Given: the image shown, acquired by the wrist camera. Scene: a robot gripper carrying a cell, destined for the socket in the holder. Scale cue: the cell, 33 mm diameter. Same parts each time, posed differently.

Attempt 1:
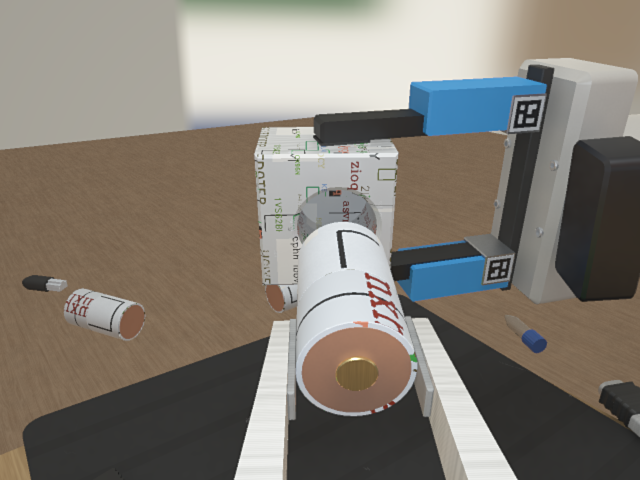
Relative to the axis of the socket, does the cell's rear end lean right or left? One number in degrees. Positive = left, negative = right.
0
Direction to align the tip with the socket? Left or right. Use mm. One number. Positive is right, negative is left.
0
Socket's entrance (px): (337, 229)
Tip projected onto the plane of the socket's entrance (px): (337, 229)

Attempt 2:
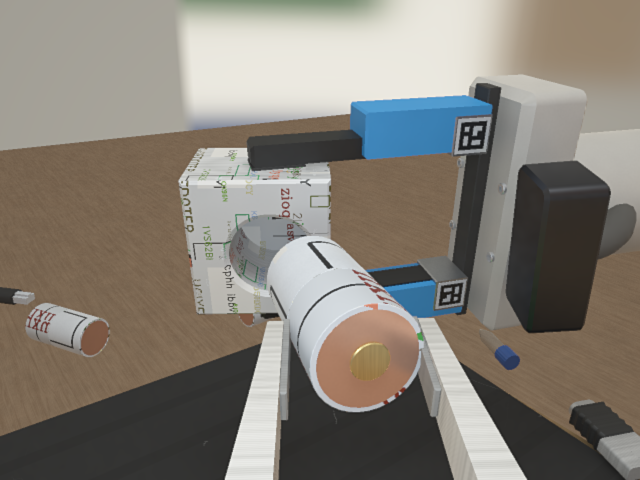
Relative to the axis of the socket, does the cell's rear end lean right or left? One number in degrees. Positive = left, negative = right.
-14
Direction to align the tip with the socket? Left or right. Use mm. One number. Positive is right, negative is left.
-15
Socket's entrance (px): (270, 257)
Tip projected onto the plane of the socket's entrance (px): (309, 257)
